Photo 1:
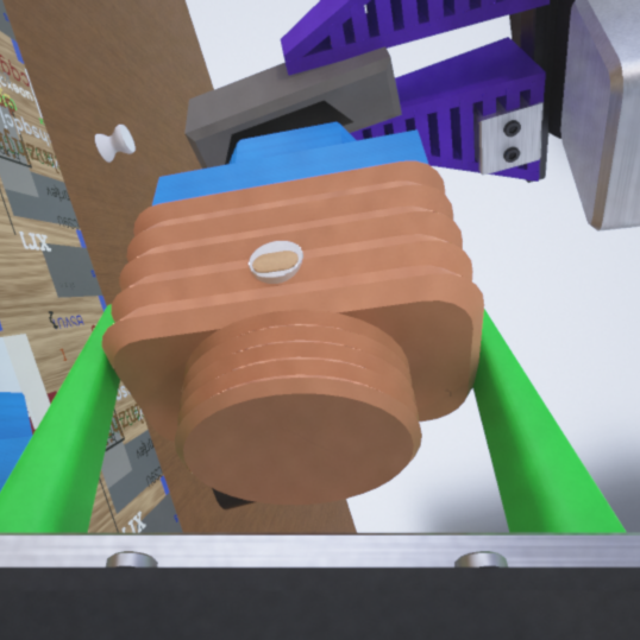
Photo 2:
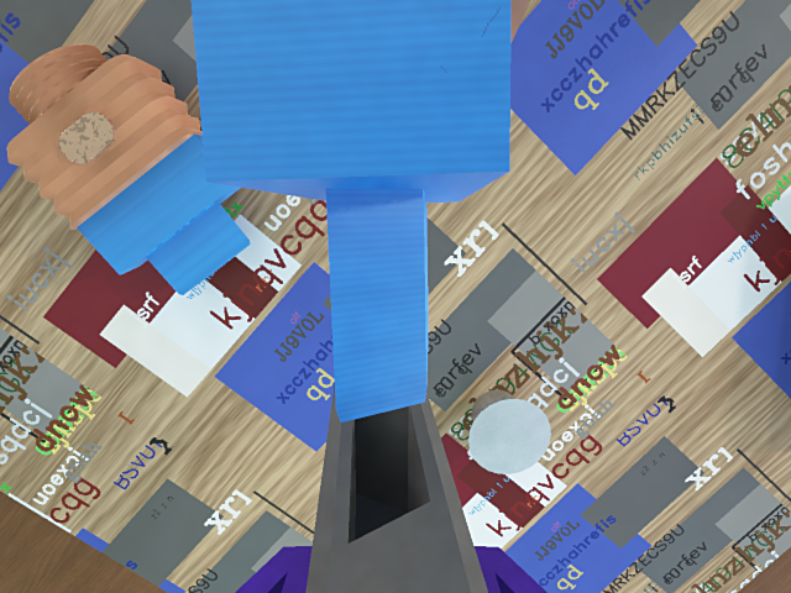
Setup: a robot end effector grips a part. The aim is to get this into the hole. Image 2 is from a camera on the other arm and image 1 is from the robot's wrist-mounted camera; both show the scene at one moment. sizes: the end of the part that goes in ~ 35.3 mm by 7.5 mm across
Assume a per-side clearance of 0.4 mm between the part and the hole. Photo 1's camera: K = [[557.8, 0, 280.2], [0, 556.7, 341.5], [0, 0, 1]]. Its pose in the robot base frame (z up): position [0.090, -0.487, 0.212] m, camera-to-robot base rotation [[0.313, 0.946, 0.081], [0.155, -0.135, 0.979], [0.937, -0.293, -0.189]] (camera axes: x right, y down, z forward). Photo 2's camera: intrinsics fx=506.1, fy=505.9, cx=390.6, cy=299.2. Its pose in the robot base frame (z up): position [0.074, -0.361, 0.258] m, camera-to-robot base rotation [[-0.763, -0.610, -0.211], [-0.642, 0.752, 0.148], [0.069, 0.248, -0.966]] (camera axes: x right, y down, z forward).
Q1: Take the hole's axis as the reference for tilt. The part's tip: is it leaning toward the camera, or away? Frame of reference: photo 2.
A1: toward
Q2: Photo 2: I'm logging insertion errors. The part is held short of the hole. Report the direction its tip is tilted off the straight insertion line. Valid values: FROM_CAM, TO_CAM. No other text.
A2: TO_CAM
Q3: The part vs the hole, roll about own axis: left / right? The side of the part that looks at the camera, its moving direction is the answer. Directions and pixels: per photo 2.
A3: left
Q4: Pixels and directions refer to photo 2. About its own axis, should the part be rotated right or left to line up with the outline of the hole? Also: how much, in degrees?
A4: 8° right
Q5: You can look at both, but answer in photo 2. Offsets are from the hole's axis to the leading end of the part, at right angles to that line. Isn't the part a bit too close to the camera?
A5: Yes
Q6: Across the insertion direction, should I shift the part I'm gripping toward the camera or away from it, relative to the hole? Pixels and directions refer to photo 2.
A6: I should shift it away from the camera.
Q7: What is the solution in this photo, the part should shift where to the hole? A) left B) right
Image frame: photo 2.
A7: A
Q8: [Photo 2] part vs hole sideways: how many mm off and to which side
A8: 1.4 mm, right
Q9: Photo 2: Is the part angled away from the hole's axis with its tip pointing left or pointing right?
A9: right
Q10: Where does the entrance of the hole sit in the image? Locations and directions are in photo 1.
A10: [282, 132]
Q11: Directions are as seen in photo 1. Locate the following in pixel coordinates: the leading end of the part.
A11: [290, 144]
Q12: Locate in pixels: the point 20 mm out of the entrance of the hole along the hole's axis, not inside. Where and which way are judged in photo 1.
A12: [287, 170]
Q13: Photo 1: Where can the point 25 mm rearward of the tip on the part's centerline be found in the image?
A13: [292, 204]
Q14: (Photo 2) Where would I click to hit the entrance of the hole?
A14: [384, 441]
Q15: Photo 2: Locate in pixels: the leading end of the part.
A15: [396, 366]
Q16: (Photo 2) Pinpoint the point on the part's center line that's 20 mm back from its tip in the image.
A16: [391, 192]
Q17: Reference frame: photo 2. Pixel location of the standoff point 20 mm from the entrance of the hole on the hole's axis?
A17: [384, 285]
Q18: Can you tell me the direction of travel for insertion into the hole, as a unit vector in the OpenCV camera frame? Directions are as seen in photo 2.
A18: [0.00, 0.97, 0.23]
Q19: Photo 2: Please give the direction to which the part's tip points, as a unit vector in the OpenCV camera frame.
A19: [0.03, 0.99, 0.16]
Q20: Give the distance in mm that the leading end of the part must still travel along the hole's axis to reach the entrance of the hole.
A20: 10.7 mm
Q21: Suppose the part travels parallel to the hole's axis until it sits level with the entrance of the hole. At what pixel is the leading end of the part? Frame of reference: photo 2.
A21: [395, 448]
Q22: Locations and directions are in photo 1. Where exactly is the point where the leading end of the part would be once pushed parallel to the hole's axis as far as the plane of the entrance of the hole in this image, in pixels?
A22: [287, 125]
